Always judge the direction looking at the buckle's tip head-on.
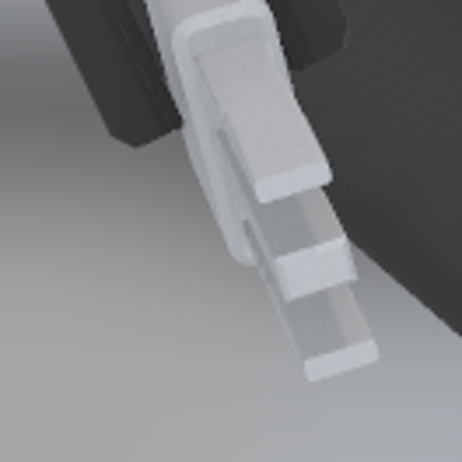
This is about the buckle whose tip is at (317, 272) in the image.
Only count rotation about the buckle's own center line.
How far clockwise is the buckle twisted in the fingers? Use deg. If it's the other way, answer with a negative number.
9.2

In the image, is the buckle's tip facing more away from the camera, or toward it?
Toward

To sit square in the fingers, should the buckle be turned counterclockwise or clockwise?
Counterclockwise
